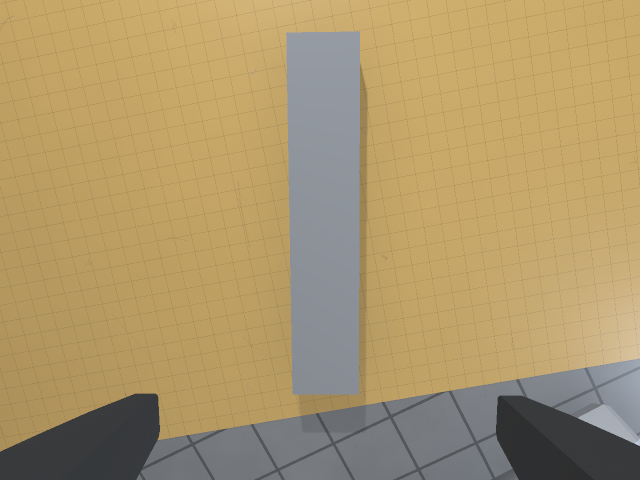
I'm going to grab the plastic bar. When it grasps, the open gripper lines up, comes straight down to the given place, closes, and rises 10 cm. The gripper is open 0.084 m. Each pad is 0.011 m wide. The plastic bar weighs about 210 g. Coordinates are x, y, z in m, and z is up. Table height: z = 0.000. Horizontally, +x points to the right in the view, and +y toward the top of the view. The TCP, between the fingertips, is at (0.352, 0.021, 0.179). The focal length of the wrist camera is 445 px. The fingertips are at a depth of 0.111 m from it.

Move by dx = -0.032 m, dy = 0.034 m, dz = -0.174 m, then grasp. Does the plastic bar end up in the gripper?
No

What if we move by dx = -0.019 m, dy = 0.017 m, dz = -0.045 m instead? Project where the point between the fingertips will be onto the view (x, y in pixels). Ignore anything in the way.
(271, 298)

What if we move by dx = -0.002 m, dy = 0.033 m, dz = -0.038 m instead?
(321, 257)

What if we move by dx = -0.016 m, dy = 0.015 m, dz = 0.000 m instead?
(260, 355)

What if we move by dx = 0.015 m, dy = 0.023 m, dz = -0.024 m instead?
(377, 297)
